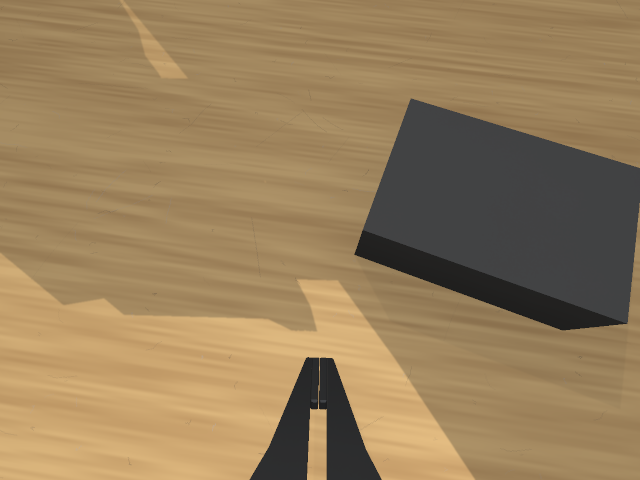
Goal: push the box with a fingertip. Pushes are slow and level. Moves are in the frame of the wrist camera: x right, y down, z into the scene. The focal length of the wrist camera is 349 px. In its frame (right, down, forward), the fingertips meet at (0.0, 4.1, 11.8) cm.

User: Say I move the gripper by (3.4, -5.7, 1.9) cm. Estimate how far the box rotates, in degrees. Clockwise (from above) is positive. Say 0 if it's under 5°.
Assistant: 26

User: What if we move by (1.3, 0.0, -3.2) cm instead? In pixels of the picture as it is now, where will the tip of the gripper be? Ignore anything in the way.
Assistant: (372, 406)

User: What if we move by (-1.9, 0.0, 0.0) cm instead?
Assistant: (264, 361)

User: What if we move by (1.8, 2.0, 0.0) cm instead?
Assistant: (372, 419)

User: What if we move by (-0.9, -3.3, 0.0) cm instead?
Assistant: (293, 264)

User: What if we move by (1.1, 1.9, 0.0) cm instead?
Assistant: (351, 415)
